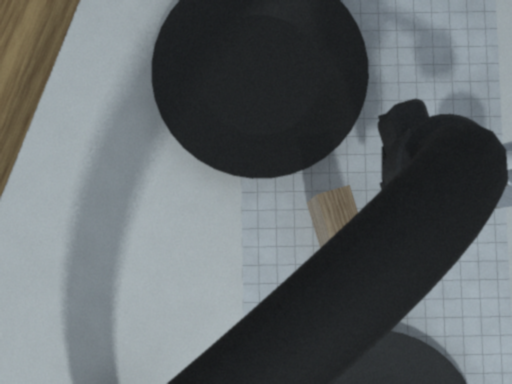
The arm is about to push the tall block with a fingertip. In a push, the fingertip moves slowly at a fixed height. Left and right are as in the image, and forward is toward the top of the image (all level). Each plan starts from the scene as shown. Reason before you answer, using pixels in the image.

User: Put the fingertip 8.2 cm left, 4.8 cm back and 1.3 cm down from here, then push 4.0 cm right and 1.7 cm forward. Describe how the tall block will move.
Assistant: Center of mass: (334, 223)
Path: (302, 239) to (342, 222)
The push is 10.2 cm up, and the edge of the base is 1.8 cm past the center of mass.
Tipping takes table friction over about 0.2, and most tables have more.
Answer: It starts to tip over.

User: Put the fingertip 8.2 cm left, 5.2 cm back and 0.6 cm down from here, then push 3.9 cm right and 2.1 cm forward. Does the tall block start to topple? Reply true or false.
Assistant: Center of mass: (334, 223)
Path: (303, 243) to (342, 222)
The push is 10.8 cm up, and the edge of the base is 1.8 cm past the center of mass.
Tipping takes table friction over about 0.2, and most tables have more.
Answer: true
